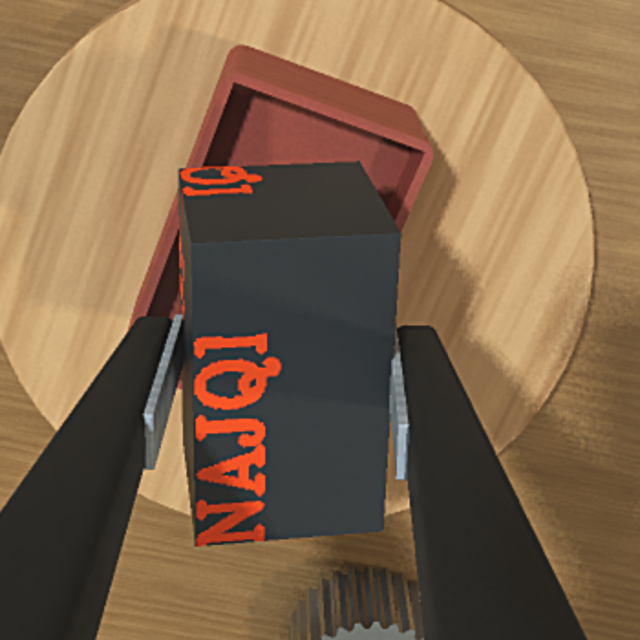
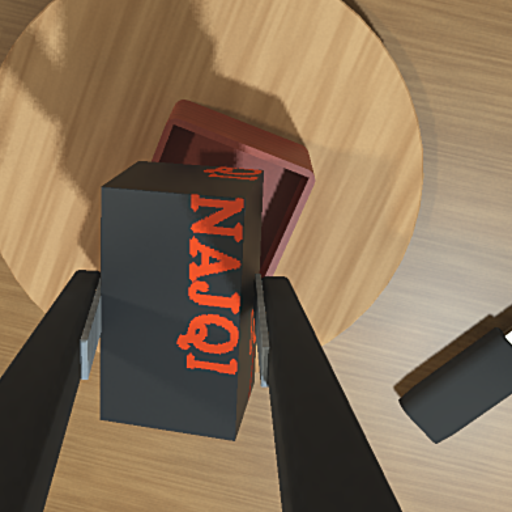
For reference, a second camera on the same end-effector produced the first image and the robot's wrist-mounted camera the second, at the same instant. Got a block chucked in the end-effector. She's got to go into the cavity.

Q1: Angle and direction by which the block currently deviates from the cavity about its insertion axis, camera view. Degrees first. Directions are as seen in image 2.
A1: 20.1° counterclockwise
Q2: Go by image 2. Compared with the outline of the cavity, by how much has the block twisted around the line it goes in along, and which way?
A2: Anticlockwise, 20.1°.
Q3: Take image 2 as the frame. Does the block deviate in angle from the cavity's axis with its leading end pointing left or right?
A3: Right
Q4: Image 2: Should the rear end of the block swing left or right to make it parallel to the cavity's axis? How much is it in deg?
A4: Right, 9.1 deg
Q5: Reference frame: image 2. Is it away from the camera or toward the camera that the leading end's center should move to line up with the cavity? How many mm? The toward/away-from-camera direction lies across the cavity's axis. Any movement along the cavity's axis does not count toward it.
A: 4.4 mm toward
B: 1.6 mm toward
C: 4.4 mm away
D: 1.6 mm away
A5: D
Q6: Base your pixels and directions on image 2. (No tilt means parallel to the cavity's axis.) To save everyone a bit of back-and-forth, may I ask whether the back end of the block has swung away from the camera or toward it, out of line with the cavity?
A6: Toward
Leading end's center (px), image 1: (267,306)
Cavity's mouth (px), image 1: (272,260)
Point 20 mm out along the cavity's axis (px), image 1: (271,308)
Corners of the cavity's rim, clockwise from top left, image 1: (233,81), (425,151), (306,423), (128,362)
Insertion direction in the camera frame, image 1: [0.02, -0.29, 0.96]
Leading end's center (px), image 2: (197,271)
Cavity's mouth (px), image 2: (198,252)
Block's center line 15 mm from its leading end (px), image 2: (182,294)
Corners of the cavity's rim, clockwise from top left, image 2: (173,124), (309,177), (222,371), (96,321)
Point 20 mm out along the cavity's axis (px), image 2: (193,285)
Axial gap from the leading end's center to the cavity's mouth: 15.8 mm
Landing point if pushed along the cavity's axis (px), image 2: (201,246)
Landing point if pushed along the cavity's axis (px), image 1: (268,268)
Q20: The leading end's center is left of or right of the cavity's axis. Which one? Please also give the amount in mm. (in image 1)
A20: Left, 0.6 mm
